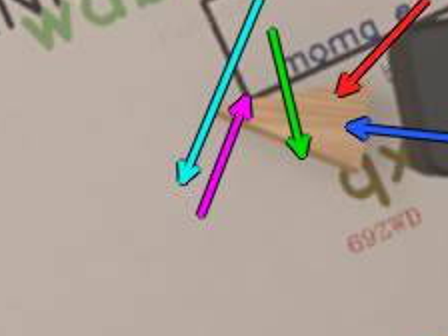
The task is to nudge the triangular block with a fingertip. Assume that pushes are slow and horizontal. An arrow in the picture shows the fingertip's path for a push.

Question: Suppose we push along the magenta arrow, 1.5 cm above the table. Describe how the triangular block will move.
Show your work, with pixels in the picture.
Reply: The push goes from [200, 214] to [246, 98].
In the picture, it goes mostly up.
The center of mass is at [312, 122].
The push's line passes left of the center of mass.
Pushing up, left of the center of mass, turns it clockwise.
Answer: It slides, and turns clockwise by about 35° (seen from above).
